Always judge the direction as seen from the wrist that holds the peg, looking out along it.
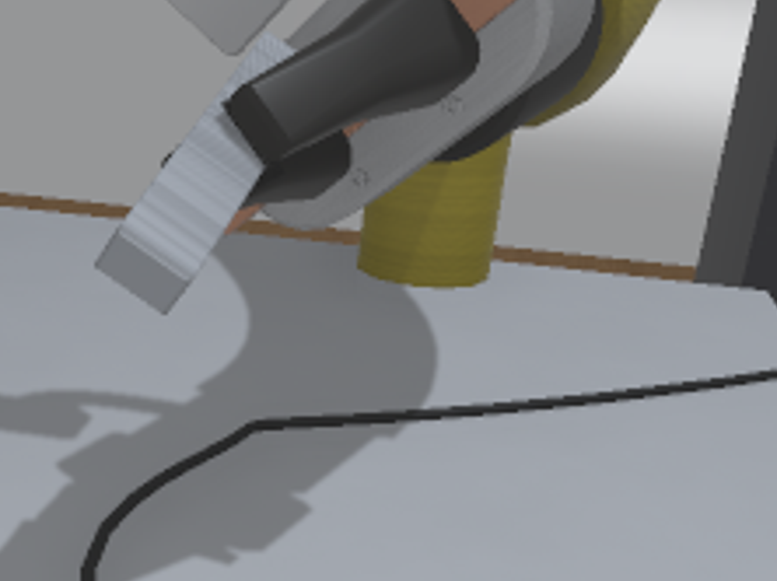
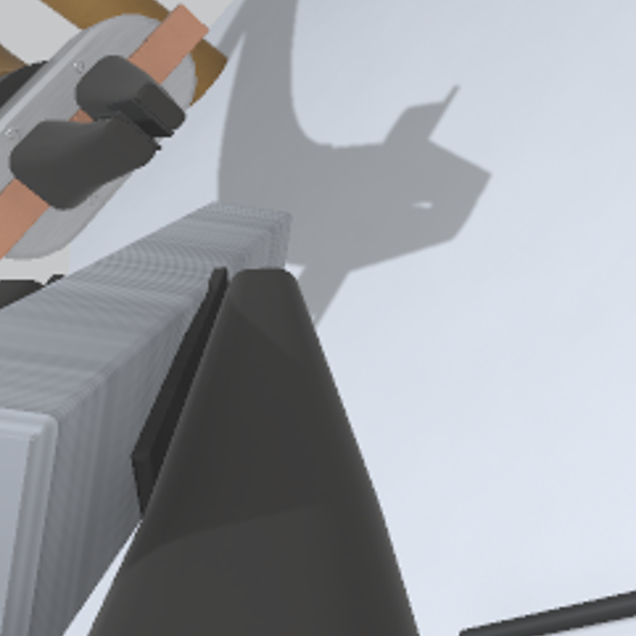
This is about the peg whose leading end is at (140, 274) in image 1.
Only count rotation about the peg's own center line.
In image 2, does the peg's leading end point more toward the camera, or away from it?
Away
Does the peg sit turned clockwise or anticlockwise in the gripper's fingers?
Clockwise
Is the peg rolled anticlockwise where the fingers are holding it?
No
